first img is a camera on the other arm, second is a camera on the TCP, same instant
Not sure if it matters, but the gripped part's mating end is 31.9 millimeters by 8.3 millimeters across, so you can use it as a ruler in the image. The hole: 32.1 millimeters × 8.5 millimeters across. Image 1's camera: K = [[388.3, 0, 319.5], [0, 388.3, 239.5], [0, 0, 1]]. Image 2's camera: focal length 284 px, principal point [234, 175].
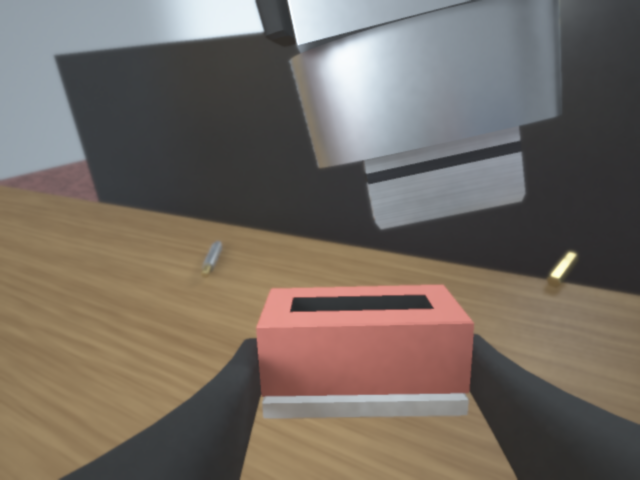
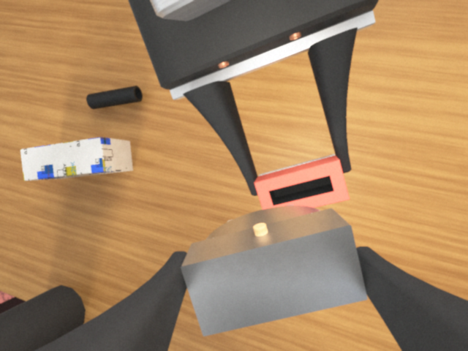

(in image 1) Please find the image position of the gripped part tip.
[445, 212]
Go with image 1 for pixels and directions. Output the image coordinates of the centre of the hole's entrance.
[360, 302]
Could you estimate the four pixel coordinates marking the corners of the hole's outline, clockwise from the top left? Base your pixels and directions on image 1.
[292, 297], [425, 294], [434, 309], [289, 312]
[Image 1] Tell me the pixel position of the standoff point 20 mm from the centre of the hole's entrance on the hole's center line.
[359, 218]
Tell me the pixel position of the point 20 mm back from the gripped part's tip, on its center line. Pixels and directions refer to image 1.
[432, 122]
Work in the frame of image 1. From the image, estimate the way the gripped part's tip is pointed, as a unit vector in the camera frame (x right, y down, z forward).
[0.22, 0.95, 0.23]
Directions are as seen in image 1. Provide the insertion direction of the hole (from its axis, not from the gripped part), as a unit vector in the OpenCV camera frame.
[0.03, 0.97, 0.25]
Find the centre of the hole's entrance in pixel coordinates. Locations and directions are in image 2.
[300, 191]
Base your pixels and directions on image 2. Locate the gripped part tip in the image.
[261, 220]
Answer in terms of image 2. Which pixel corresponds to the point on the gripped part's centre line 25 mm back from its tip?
[265, 240]
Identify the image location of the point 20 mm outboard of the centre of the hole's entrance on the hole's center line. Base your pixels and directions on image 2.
[300, 202]
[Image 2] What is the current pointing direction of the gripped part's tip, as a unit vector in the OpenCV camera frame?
[0.04, -0.17, 0.98]
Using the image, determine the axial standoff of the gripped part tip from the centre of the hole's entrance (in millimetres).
20.1
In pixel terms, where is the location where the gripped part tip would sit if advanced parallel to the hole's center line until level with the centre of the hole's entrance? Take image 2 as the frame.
[266, 206]
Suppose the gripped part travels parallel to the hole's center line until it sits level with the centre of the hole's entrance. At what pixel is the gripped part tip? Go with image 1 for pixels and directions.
[441, 294]
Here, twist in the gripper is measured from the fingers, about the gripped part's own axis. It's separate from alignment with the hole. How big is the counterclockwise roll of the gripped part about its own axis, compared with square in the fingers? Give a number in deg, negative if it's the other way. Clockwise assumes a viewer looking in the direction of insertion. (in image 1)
13
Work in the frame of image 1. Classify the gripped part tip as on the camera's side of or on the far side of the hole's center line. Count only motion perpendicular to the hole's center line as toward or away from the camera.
Far side
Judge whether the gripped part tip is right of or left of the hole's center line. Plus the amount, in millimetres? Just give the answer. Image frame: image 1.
18.7 mm right
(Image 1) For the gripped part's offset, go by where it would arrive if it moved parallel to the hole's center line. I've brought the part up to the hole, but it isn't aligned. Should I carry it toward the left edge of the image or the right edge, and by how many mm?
The left edge, 18.7 mm
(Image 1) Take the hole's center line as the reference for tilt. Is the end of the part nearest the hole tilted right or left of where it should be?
right
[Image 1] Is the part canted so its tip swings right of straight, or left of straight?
Right
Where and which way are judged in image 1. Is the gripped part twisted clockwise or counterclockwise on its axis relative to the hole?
Clockwise
